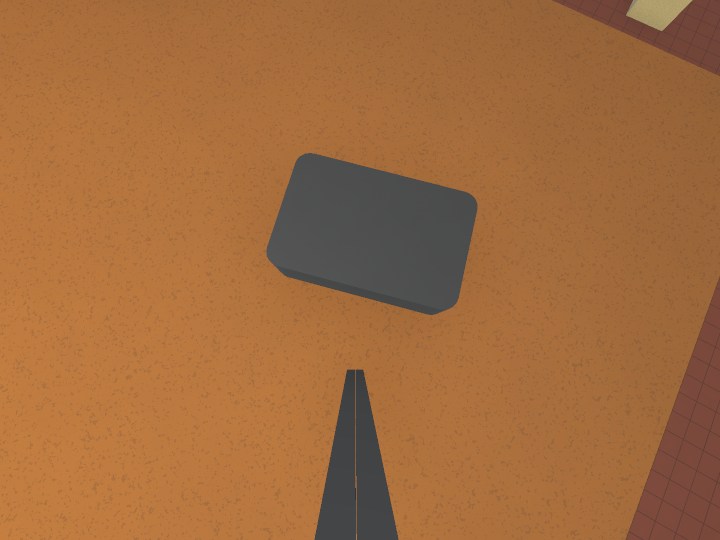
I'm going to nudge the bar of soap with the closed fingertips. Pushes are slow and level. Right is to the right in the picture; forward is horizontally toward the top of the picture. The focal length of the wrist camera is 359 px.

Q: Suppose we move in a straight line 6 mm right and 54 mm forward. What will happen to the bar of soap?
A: It slides along with almost no turn.

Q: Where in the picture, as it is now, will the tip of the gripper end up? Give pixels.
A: (368, 254)

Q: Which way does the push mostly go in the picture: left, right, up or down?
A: up

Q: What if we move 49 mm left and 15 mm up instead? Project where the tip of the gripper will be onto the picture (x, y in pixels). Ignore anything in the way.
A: (223, 384)
